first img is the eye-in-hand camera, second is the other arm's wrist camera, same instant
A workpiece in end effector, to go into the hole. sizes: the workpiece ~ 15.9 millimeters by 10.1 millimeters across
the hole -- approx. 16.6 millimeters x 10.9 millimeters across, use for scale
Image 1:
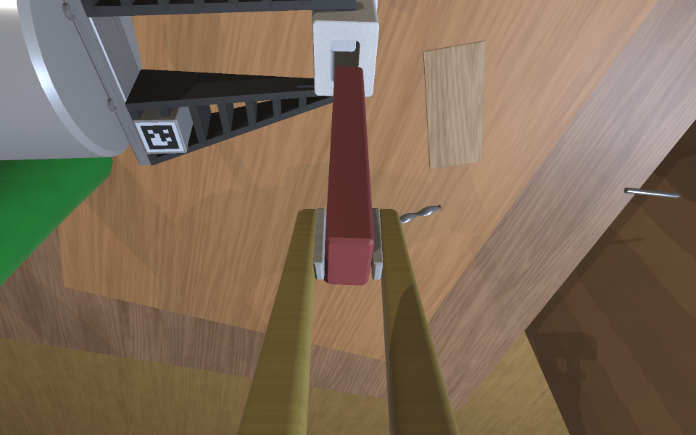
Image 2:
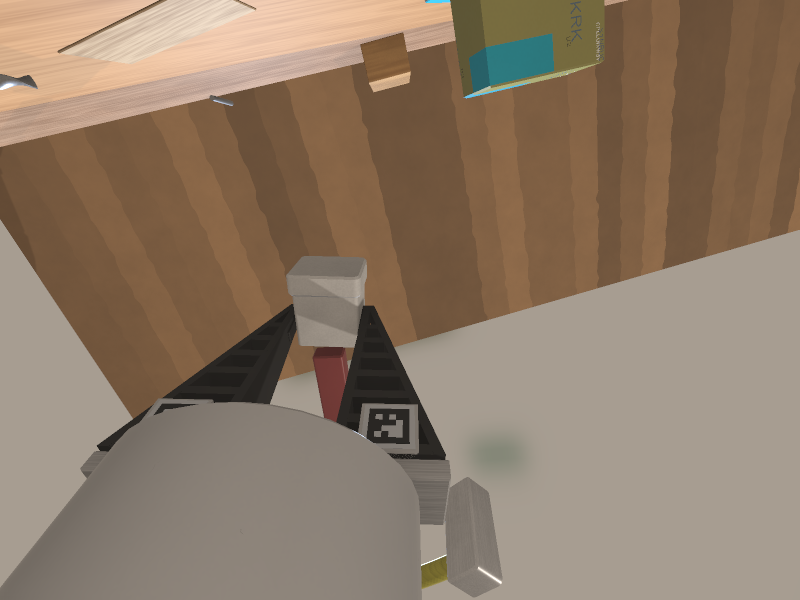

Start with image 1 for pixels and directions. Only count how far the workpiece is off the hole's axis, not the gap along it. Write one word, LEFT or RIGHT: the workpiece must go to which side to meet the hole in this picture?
LEFT
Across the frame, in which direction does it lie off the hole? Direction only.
right
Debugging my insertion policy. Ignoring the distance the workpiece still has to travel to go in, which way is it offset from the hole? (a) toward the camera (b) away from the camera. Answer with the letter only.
b
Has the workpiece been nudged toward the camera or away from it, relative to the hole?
Away from it
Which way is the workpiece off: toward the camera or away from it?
Away from the camera, 3.7 mm.
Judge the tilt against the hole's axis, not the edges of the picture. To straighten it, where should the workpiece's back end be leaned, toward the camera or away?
It should be leaned away from the camera.
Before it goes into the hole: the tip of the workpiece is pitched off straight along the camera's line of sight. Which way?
Away from the lens
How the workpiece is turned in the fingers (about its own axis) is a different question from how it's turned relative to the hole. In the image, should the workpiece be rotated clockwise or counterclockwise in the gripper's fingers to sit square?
counterclockwise
